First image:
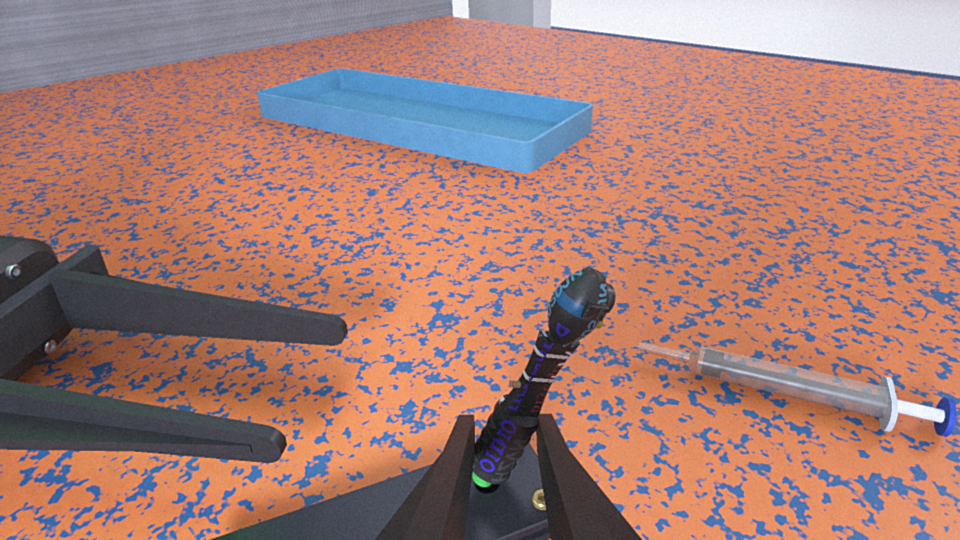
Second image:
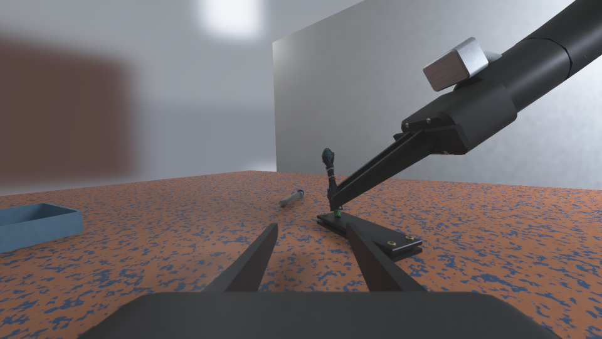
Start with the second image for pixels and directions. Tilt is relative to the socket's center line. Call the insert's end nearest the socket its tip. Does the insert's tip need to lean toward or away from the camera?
It needs to lean away from the camera.
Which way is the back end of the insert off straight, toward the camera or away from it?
Away from the camera, by 22°.
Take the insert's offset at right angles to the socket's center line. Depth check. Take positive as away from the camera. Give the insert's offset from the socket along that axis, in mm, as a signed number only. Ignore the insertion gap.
-1.4
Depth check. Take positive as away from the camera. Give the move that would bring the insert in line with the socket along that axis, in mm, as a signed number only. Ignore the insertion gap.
+1.4
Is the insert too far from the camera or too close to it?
Too close to the camera, by 1.4 mm.
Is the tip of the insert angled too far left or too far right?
Too far right
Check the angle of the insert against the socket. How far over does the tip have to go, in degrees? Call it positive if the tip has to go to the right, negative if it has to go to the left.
-9°
